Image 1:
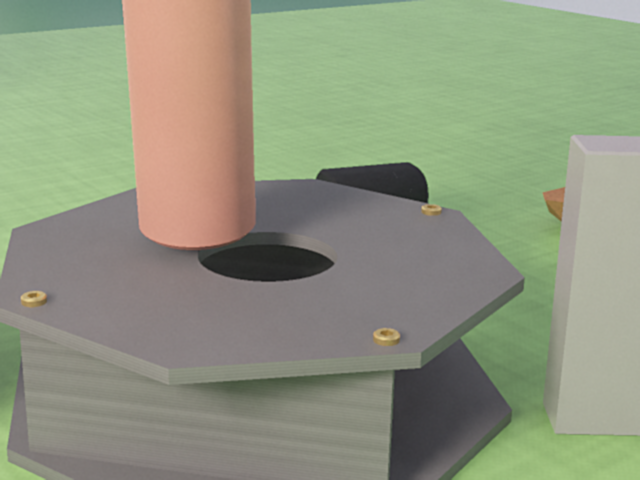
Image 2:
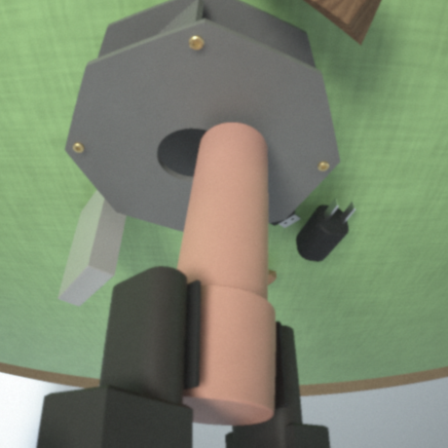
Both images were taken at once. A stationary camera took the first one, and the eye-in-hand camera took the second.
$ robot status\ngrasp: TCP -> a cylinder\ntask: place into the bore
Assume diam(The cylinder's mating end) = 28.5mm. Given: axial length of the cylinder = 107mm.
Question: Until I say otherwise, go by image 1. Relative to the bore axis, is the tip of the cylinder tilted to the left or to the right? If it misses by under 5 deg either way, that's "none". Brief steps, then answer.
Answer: Tip at (198, 227)
50 mm back along its center line: (188, 26)
If it were straight, that would be at (194, 22)
The difference has a component of 5.4 px to the left
At about 4.41 px/mm, that's 5.4 / 4.41 = 1.2 mm
Its rear end leans asin(1.2 / 50) = 1° that way, so its tip points to the right
Final answer: none

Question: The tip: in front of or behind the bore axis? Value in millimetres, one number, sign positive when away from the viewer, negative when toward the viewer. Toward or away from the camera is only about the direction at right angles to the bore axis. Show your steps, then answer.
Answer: Image 1: tip at (198, 227), bore at (267, 255)
Image 2: tip at (233, 147), bore at (193, 156)
Let g be the gap along the axis, d the offset away from image 1's camera, and s the offset to the right in image 1
s ≈ -16.8 mm
In image 1 it looks 6.8 mm out along the axis: 0.93 g + 0.36 d + 0.01 s = 6.8
In image 2 it looks 16.4 mm across the axis (right is positive): 0.9 d - 0.43 s = 16.4
Solving: g = 3.5 mm, d = 10.2 mm
Final answer: +10.2

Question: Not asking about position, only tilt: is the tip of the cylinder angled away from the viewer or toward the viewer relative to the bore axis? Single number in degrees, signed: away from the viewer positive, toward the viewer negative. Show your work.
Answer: If it were straight, the cylinder would be seen about 71° from end-on
It's seen about 65° from end-on
Its rear end leans 71 - 65 = 6° toward the viewer, so its tip points away from the viewer
Final answer: +6
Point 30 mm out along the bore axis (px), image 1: (268, 133)
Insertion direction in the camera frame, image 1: [-0.02, 0.94, 0.34]
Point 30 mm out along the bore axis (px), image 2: (189, 210)
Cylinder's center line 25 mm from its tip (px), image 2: (230, 189)
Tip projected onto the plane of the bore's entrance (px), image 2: (233, 142)
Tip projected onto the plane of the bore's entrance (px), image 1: (198, 241)

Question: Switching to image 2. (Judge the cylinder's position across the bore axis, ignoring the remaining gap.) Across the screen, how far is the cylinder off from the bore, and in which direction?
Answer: 17.1 mm to the right
